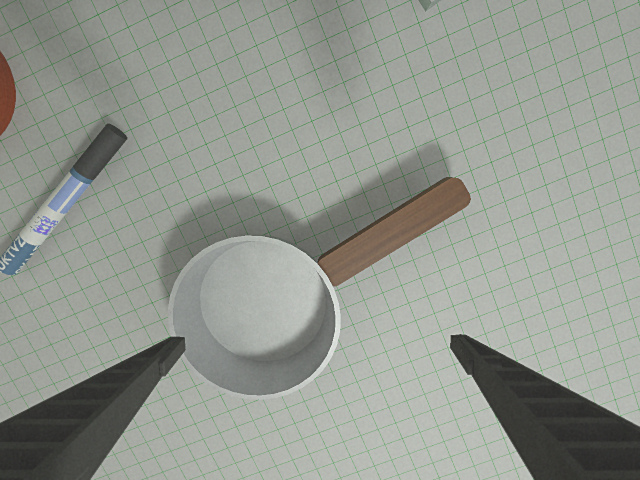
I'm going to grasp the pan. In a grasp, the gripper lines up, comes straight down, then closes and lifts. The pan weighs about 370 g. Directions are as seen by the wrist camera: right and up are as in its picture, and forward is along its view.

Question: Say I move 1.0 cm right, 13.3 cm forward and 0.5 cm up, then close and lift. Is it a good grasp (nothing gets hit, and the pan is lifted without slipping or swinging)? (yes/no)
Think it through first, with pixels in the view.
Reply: Open fingertips: (260, 290) and (404, 288)
Their height above the table: 2.5 cm
Way in: clear.
The fingers overlap it by 1.7 cm from their tips.
Width at the pads: 0.8 cm
Once gripped, the pads press on it about 20° from head-on.
Weight: about 370 g
Center of mass: (270, 301), 4.8 cm horizontally from the middle of where it's gripped
That's more twist than the pads can resist.
Answer: no
